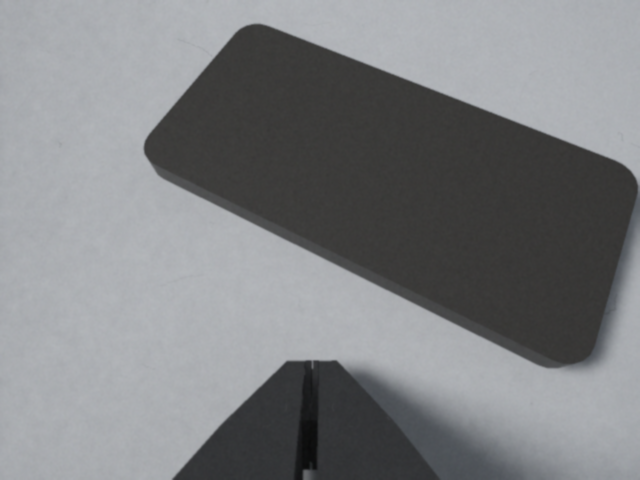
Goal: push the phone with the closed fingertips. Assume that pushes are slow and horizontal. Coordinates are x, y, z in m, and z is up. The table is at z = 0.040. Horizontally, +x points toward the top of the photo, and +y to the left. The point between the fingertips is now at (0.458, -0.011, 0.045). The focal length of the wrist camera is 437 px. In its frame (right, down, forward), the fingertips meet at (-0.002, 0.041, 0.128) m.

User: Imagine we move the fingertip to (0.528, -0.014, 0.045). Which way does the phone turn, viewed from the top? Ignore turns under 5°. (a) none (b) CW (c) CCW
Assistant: b
